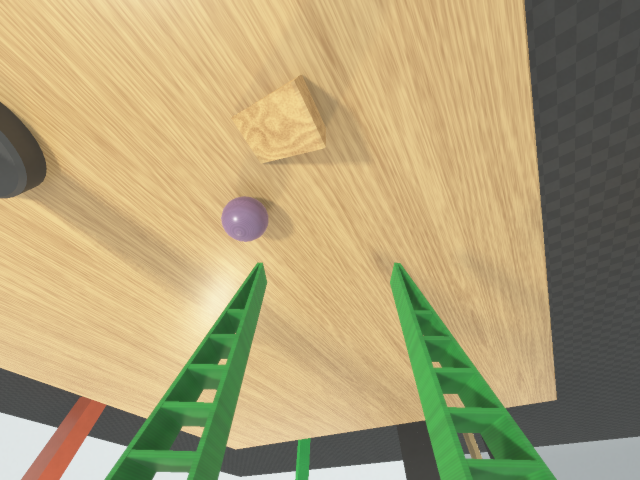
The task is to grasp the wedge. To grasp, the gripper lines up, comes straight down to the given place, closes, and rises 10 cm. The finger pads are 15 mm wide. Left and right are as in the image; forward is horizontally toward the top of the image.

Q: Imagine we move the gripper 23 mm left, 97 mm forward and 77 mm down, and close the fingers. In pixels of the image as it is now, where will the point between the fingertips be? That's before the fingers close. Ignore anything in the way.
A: (288, 45)

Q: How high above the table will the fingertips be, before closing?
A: 23 mm

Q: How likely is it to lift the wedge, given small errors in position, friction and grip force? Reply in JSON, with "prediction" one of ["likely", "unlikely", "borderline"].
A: {"prediction": "unlikely"}

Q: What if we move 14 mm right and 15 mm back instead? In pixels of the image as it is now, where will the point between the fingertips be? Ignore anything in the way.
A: (351, 291)

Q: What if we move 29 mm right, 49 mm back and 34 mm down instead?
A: (364, 286)
